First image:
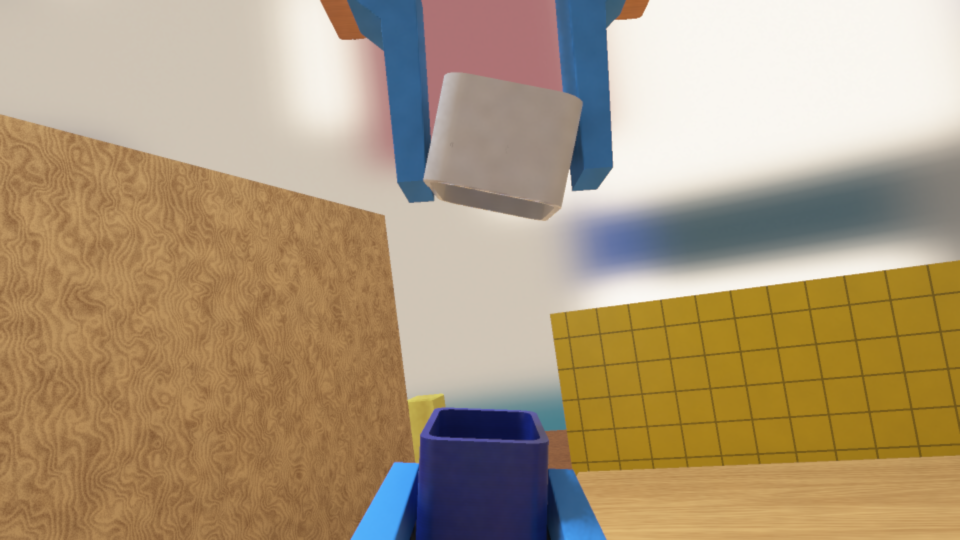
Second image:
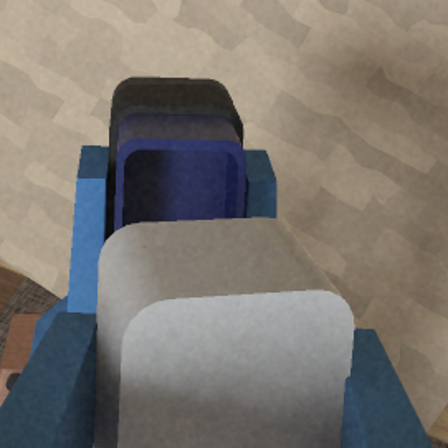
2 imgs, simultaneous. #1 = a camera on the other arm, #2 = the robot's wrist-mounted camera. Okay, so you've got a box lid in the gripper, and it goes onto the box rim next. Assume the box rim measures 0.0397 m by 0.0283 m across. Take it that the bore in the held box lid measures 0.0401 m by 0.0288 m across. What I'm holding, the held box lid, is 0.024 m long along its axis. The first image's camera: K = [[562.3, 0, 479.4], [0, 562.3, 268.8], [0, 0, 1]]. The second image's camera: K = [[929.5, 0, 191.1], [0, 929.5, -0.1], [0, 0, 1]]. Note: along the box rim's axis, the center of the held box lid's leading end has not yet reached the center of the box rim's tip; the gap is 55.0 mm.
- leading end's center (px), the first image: (492, 203)
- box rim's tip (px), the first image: (484, 422)
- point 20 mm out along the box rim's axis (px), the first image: (487, 341)
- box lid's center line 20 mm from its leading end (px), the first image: (507, 126)
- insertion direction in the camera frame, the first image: [-0.03, 1.00, -0.07]
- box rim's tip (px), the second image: (179, 228)
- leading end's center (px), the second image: (194, 346)
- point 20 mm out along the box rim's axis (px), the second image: (183, 263)
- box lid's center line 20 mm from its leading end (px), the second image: (226, 423)
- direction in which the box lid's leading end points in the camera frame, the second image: [-0.22, -0.18, 0.96]
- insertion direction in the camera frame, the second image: [-0.06, -0.10, 0.99]
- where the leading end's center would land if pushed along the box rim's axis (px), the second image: (179, 227)
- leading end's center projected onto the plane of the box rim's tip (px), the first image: (484, 422)

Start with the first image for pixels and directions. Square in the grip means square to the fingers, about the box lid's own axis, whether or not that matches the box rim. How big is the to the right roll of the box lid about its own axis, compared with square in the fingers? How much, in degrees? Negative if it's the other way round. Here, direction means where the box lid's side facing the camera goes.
-1.0

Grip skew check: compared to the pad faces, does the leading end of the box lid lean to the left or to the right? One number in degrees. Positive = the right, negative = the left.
-15.4

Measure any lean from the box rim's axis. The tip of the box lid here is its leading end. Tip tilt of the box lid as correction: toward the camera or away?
As correction, the tip should be tilted 4.5° toward the camera.
